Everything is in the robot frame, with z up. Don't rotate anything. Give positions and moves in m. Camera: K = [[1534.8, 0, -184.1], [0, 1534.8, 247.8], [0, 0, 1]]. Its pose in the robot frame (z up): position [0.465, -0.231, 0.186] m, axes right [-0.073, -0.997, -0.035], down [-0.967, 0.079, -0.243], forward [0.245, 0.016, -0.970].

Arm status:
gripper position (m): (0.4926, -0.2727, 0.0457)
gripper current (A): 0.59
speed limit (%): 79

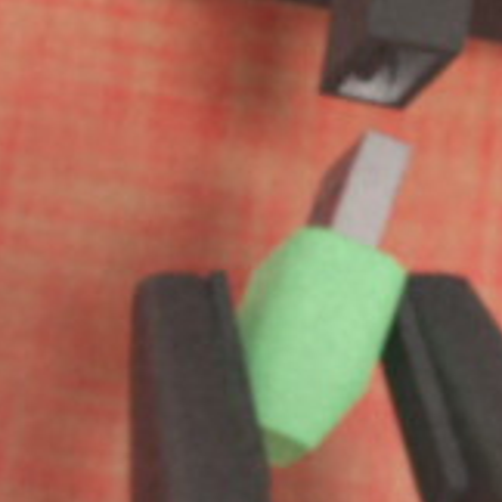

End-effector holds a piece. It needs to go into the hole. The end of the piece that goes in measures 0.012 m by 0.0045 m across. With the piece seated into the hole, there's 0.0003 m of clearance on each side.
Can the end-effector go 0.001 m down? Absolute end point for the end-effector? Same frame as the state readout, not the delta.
(0.4926, -0.2727, 0.0447)
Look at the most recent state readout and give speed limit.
79%
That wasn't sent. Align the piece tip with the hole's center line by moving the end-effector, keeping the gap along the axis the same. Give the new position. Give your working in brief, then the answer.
Now at (0.4926, -0.2727, 0.0457)
Move by (0.0001, 0.0003, 0.0033)
x: 0.4926 + 0.0001 = 0.4927
y: -0.2727 + 0.0003 = -0.2724
z: 0.0457 + 0.0033 = 0.0490
Final answer: (0.4927, -0.2724, 0.0490)
